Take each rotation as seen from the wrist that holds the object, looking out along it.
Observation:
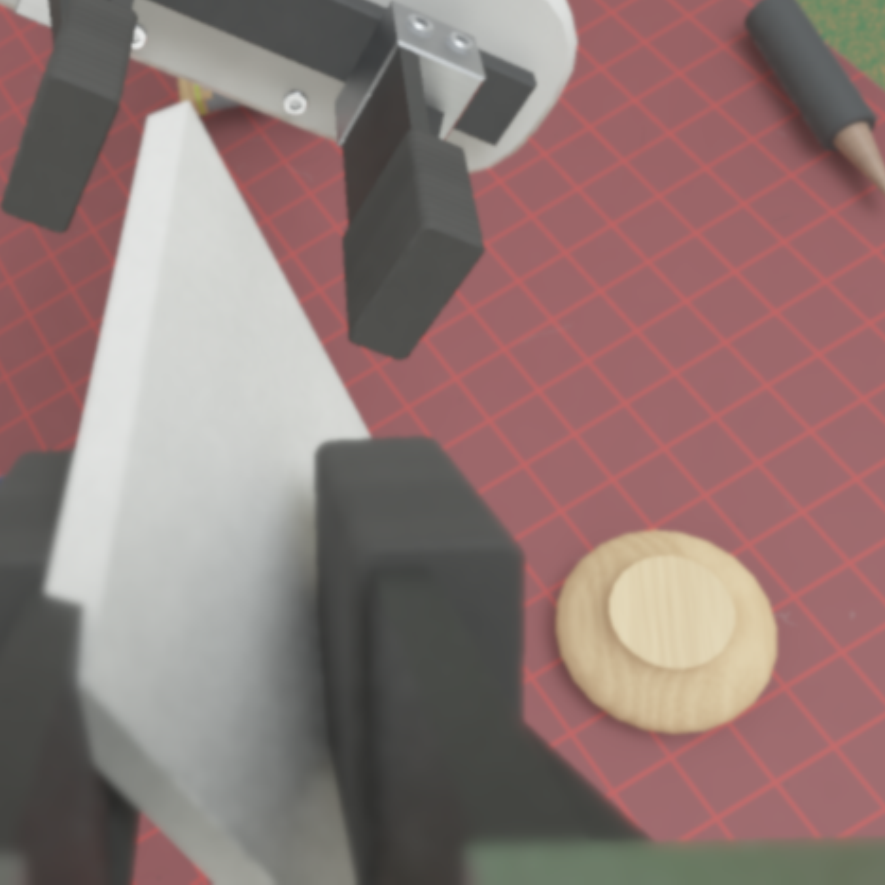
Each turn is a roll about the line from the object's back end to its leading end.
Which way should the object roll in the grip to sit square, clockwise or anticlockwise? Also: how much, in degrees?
23° clockwise
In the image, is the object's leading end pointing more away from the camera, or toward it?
Away
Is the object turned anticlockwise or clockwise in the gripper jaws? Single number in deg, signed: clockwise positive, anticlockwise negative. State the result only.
-23
